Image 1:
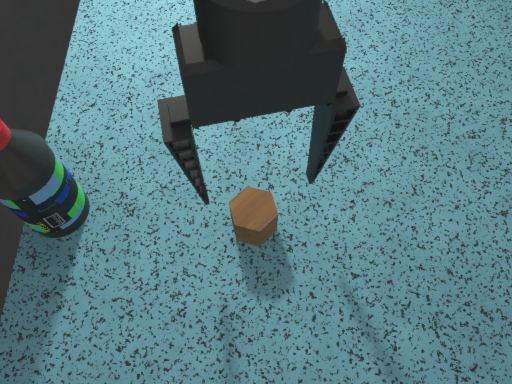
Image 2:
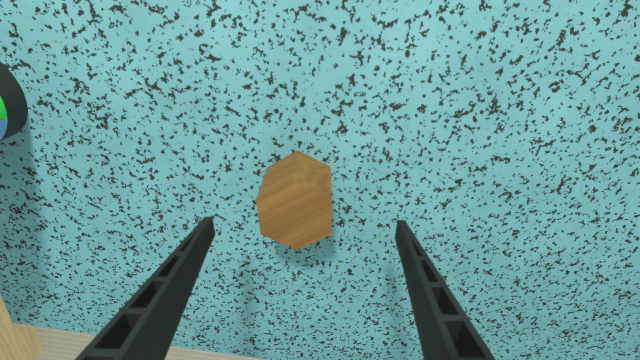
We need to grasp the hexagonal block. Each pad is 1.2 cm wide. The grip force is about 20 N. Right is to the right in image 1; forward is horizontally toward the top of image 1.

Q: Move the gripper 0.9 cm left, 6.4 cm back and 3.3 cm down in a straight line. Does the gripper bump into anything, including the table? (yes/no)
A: no
